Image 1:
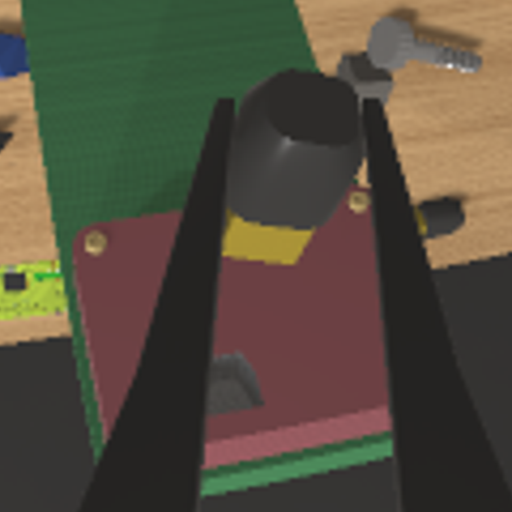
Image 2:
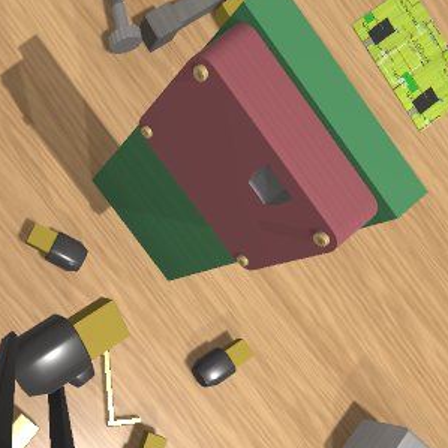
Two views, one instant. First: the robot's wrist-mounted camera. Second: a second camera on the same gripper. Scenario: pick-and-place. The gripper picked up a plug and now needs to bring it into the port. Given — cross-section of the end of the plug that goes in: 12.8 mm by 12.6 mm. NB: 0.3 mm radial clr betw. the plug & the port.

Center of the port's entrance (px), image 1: [227, 383]
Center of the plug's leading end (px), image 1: [256, 226]
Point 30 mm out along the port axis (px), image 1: [238, 324]
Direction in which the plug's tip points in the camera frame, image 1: [-0.25, 0.60, 0.76]
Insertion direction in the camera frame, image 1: [-0.13, 0.64, 0.76]
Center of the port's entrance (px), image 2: [268, 188]
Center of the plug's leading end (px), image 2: [112, 314]
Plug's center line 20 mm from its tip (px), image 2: [59, 348]
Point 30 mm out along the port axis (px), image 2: [199, 244]
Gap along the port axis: 65.9 mm
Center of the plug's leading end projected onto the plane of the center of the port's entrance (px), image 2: [266, 188]
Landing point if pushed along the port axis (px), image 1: [227, 379]
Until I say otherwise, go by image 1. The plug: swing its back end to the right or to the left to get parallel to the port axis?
Left
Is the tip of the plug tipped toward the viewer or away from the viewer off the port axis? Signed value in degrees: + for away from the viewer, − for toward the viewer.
1
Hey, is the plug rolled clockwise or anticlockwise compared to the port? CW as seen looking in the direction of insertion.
Clockwise
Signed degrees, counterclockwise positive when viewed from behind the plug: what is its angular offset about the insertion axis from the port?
-15
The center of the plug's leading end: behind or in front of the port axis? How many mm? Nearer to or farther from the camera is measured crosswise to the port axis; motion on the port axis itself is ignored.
0.8 mm behind
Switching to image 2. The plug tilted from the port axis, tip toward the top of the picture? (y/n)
No
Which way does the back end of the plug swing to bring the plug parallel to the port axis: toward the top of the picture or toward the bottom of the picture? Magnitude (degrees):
6° down
